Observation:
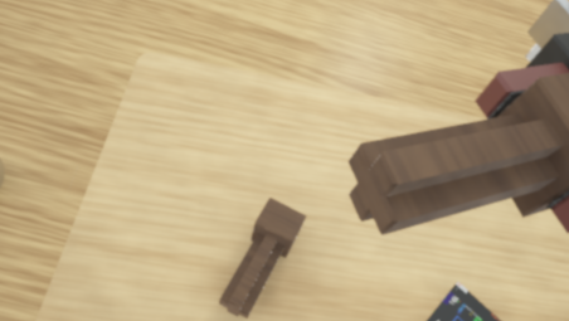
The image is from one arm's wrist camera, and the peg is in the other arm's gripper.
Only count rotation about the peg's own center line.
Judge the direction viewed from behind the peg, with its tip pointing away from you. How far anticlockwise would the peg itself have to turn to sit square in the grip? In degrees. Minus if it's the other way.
-4

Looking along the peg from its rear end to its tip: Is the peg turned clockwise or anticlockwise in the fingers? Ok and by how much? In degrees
Anticlockwise, 4°
